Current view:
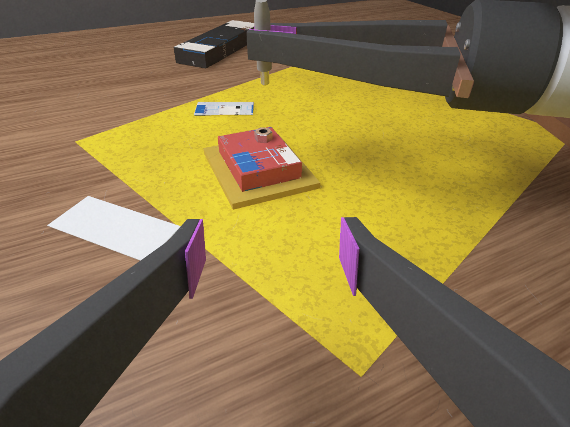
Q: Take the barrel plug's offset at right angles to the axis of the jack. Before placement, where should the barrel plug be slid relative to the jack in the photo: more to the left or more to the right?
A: It should be slid more to the left.
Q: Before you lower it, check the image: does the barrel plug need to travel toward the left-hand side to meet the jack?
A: Yes
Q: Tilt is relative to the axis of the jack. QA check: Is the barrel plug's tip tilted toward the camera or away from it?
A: The tip is tilted 8.2° away from the camera.
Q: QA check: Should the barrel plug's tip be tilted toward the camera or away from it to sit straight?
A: The tip should be tilted 8.2° toward the camera.
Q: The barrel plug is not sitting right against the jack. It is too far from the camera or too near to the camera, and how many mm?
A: Too near to the camera, by 4 mm.
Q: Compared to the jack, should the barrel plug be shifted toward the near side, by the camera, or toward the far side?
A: Toward the far side, 4 mm.
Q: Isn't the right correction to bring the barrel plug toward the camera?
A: No
